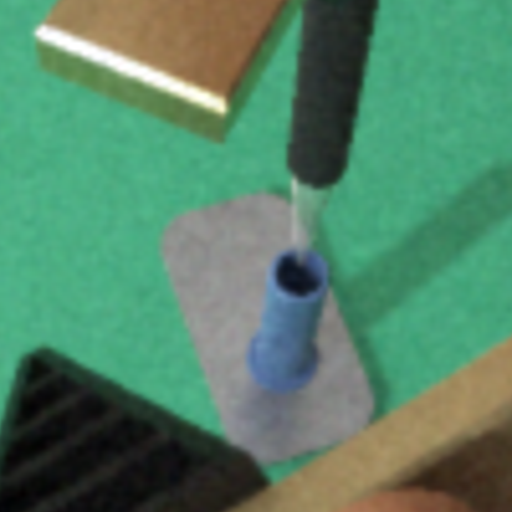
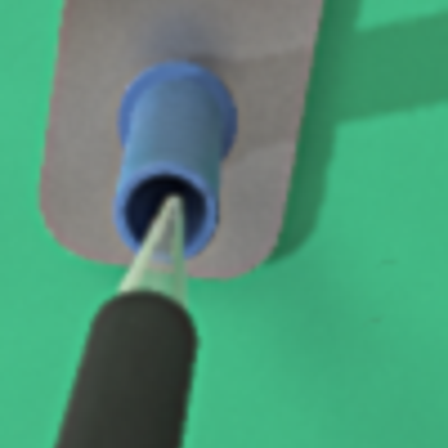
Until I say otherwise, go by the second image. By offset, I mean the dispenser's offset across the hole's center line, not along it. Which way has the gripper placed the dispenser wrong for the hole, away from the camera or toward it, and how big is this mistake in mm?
Toward the camera, 2.0 mm.
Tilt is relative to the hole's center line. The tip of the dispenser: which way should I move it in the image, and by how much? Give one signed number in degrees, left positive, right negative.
2.1°
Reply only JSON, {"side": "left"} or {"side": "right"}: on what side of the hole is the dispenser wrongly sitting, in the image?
{"side": "right"}
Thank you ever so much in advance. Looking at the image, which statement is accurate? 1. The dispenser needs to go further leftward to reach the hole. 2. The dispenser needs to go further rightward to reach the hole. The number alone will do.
1
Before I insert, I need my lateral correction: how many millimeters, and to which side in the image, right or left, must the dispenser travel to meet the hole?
0.8 mm, left
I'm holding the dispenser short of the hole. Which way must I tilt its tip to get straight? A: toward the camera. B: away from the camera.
B
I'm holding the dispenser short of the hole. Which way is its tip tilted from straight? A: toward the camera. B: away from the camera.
A
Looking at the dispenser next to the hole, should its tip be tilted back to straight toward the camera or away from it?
Its tip should be tilted back away from the camera.
